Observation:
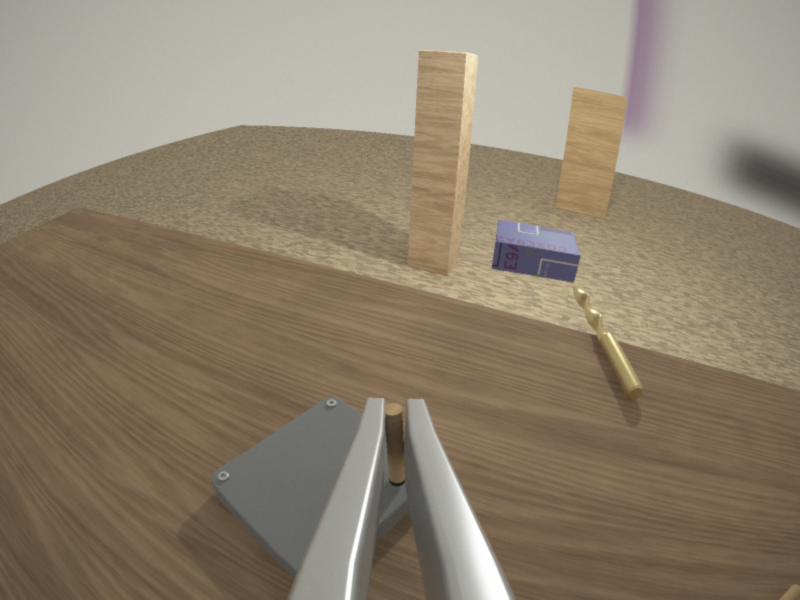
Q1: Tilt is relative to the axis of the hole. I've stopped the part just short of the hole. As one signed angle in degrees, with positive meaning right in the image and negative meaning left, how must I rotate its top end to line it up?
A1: 5°
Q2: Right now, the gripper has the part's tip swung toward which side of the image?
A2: Right
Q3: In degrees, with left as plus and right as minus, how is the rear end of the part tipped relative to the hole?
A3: +5°
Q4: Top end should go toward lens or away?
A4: toward
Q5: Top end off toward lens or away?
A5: away
